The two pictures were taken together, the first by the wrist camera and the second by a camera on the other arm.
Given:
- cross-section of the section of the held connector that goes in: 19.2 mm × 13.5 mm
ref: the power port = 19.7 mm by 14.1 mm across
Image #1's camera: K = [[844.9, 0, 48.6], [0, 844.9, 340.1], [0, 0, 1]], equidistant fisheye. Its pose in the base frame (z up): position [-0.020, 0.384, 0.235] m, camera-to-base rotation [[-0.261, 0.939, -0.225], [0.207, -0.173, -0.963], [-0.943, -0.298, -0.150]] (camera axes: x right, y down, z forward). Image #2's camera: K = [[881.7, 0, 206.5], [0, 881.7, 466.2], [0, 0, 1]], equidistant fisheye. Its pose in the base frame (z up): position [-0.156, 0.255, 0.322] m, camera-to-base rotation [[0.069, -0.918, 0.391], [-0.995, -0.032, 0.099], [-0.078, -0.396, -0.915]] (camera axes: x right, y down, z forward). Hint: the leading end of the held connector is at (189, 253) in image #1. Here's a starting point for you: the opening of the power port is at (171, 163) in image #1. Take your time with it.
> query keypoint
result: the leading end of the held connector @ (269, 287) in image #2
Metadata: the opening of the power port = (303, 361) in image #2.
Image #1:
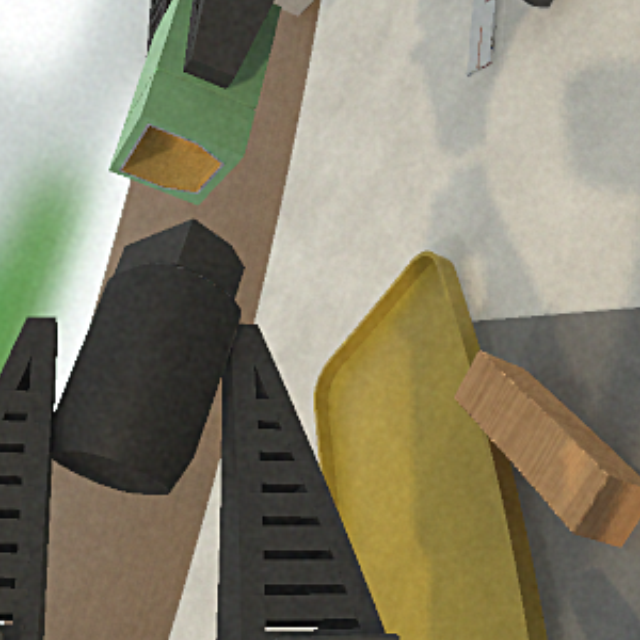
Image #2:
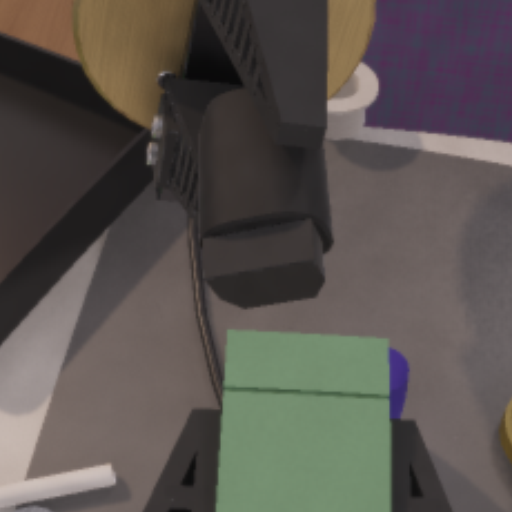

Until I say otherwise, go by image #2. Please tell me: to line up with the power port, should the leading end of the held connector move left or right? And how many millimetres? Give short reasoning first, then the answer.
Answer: Tip at (269, 287), power port at (303, 361)
Gap along the axis ≈ 17.1 mm
Pushed straight in, it lands at (265, 376)
Its miss has a component of 37.4 px left
Scale that way ≈ 6.25 px/mm
Offset = 37.4 / 6.25 = 6.0 mm
Answer: 6.0 mm right
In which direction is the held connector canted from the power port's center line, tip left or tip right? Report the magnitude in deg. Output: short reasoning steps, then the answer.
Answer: Tip at (269, 287)
30 mm back along its center line: (261, 147)
If it were straight, that would be at (274, 154)
The difference has a component of 12.4 px left
At about 5.33 px/mm, that's 12.4 / 5.33 = 2.3 mm
Its back end leans asin(2.3 / 30) = 4° that way, so its tip points right
Answer: 4° right
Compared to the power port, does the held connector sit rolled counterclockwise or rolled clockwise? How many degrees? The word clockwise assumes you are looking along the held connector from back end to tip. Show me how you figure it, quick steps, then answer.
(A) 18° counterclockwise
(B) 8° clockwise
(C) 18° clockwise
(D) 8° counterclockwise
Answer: Across its tip, its midline runs from (216, 296) to (323, 278)
Matched to the power port, that would run from (213, 288) to (325, 286)
So it's rolled about 18° clockwise
Answer: C
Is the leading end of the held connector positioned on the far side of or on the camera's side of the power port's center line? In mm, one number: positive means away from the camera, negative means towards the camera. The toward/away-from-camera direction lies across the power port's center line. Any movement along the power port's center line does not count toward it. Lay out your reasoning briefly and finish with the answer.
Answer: Image #2: tip at (269, 287), power port at (303, 361)
Image #1: tip at (189, 253), power port at (171, 163)
Let g be the gap along the axis, d the offset away from image #2's camera, and s the offset to the right in image #2
s ≈ -6.0 mm
In image #2 it looks 12.6 mm out along the axis: 0.89 g - 0.45 d - 0.01 s = 12.6
In image #1 it looks 7.0 mm across the axis (right is positive): 0.98 d - 0.2 s = 7.0
Solving: g = 17.1 mm, d = 5.9 mm
Answer: +5.9
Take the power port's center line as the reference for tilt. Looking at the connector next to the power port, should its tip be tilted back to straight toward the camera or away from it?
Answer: Its tip should be tilted back toward the camera.
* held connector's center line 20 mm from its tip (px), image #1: (149, 362)
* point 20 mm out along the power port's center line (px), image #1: (140, 265)
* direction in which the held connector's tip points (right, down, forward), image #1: [0.37, -0.88, 0.32]
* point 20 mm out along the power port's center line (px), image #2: (305, 255)
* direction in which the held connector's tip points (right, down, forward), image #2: [0.02, 0.96, -0.27]
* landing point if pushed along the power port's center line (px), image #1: (214, 164)
